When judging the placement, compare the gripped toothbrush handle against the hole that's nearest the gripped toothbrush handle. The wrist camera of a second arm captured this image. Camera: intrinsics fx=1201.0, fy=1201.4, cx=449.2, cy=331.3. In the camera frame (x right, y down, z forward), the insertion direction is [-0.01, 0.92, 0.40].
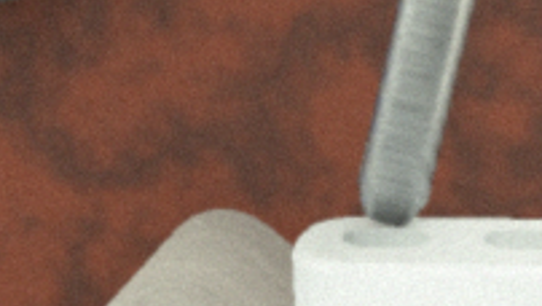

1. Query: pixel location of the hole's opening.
(385,237)
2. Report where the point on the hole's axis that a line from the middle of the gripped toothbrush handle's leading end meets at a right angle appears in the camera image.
(385,231)
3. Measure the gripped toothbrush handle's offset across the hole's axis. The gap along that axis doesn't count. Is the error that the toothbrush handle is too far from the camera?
Yes
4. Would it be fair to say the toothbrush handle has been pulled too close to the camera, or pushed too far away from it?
pushed
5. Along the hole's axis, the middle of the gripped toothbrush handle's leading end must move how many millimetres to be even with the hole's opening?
0.8 mm
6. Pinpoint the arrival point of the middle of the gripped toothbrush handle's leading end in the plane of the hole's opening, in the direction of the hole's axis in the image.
(386,225)
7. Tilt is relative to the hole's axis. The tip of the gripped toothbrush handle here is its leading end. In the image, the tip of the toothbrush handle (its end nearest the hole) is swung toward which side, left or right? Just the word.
left
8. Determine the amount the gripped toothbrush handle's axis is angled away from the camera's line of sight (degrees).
72°
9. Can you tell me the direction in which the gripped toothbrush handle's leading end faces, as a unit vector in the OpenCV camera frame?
[-0.24, 0.89, 0.38]
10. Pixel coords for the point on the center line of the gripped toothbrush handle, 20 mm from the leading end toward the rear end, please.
(421,71)
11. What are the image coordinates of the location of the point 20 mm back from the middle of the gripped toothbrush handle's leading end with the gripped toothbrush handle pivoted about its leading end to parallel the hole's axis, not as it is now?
(384,66)
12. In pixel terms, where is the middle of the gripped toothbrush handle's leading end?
(386,219)
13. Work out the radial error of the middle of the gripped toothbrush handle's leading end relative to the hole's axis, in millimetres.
4.8 mm
